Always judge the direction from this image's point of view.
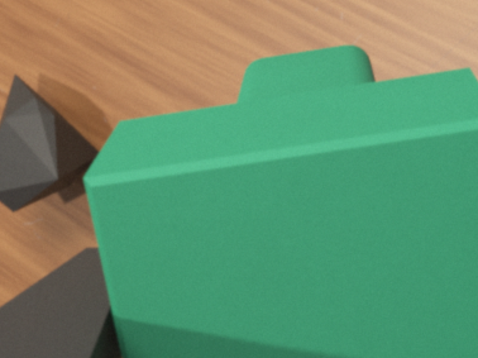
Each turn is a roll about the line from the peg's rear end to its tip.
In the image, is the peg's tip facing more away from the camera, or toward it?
away
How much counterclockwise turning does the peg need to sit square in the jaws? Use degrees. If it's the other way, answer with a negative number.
-9
